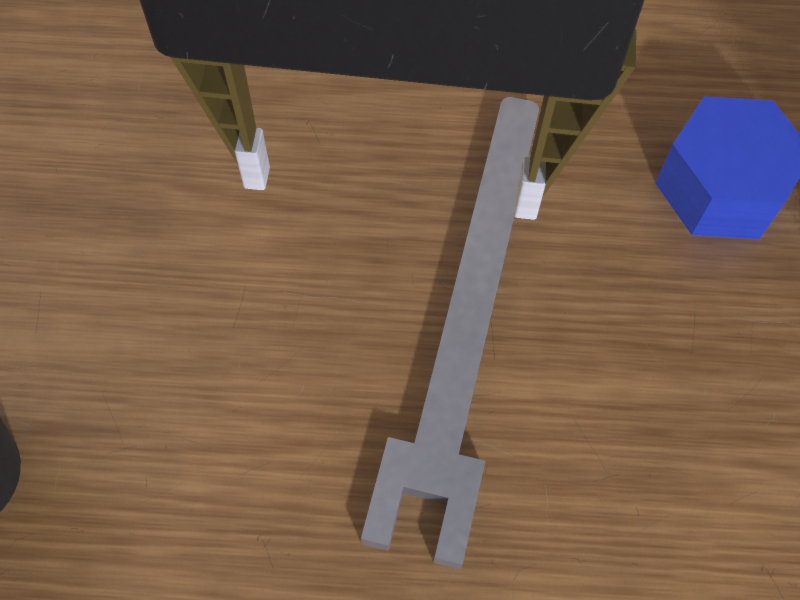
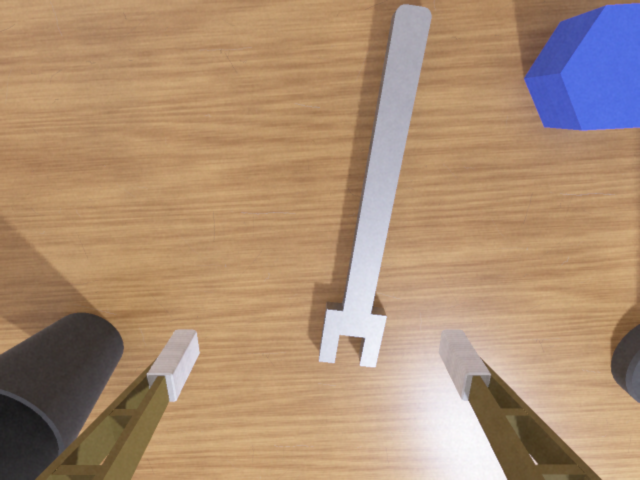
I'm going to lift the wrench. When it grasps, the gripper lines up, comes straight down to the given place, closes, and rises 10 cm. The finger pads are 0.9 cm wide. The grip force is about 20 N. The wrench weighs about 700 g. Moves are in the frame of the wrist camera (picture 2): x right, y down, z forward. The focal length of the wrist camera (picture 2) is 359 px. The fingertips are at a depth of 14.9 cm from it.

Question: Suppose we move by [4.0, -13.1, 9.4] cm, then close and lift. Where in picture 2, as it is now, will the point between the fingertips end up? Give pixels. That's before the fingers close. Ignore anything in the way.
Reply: [377, 108]

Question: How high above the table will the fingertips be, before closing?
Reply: 0.8 cm

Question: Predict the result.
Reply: It swings in the fingers, since they grip too far from its center of mass.

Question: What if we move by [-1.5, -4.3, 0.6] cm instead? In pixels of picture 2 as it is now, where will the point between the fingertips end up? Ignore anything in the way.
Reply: [285, 237]

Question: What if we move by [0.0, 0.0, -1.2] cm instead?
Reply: [319, 350]

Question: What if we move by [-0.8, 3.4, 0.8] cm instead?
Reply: [300, 415]

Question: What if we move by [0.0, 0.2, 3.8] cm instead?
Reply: [319, 325]
